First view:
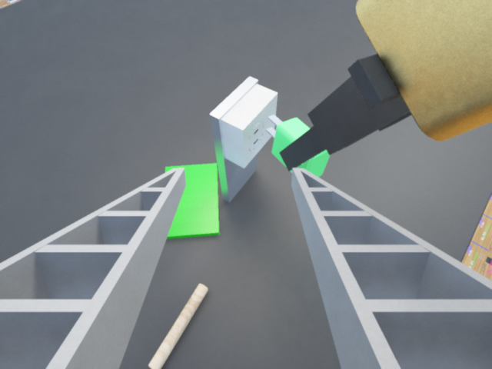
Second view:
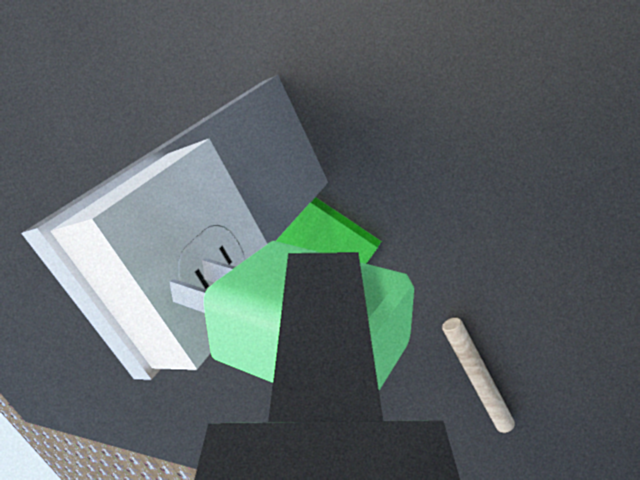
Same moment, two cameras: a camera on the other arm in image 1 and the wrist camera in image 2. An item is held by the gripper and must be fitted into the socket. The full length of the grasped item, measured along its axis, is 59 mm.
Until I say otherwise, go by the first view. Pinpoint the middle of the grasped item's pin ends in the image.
(269, 122)
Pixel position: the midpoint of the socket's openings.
(256, 136)
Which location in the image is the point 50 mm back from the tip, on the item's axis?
(309, 159)
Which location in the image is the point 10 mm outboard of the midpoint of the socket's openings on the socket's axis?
(265, 141)
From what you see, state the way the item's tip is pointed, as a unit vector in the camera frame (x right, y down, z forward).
[-0.56, -0.65, 0.51]
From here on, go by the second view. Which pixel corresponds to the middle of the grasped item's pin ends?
(188, 278)
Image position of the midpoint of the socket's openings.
(214, 266)
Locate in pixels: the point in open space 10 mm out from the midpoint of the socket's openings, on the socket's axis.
(236, 263)
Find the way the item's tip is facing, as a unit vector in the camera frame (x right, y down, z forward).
[-0.87, -0.21, 0.44]
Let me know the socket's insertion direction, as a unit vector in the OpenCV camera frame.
[-0.80, 0.13, 0.58]
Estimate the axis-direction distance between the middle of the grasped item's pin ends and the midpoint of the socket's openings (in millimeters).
8.8 mm
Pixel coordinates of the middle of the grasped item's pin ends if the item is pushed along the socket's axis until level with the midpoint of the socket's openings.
(168, 281)
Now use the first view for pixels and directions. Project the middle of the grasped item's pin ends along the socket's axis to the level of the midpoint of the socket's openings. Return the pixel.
(260, 118)
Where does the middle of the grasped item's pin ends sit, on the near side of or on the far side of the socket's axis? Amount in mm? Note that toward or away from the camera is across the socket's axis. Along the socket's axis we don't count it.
Near side, 8.4 mm
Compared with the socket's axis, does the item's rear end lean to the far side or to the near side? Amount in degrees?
Near side, 16°
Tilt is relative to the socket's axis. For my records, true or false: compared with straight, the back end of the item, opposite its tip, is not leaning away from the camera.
True
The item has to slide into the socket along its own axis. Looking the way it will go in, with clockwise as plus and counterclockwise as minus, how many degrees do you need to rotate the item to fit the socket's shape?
-10°
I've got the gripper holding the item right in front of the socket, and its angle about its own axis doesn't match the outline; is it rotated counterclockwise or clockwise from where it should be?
It's rotated 10° clockwise from where it should be.
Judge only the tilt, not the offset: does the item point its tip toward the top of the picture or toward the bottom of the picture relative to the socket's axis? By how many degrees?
Up, 14°
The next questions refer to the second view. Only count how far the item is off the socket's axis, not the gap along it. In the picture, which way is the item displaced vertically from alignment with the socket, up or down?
Down
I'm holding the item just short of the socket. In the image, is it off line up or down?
down
